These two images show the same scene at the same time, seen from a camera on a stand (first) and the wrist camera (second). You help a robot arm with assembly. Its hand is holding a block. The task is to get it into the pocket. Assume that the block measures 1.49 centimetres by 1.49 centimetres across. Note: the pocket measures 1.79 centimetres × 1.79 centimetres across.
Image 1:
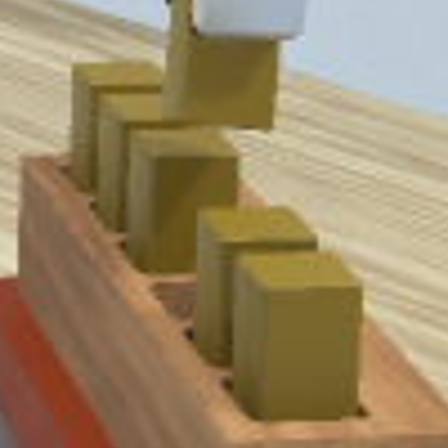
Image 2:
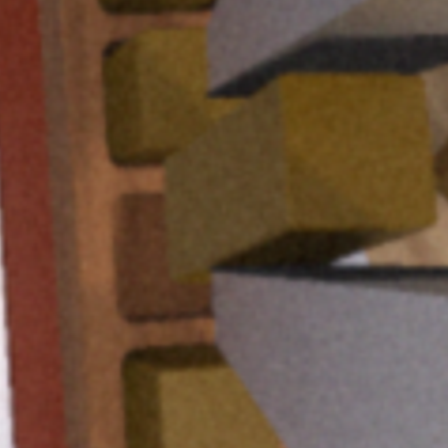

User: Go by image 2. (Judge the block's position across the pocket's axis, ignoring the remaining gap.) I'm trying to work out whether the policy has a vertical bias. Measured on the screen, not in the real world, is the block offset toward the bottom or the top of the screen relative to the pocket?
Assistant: Top

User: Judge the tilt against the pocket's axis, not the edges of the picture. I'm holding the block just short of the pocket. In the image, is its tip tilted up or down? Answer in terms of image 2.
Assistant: Down

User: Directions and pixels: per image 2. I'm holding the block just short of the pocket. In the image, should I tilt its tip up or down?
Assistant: Up

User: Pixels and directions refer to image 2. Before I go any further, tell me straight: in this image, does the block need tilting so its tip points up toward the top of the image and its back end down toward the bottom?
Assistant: Yes

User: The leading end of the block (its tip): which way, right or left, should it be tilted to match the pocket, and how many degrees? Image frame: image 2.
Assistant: Right, 5°

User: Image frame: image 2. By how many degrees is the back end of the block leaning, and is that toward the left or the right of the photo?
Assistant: 5°, toward the right.

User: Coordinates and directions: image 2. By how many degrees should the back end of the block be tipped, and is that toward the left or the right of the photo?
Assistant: 5°, toward the left.
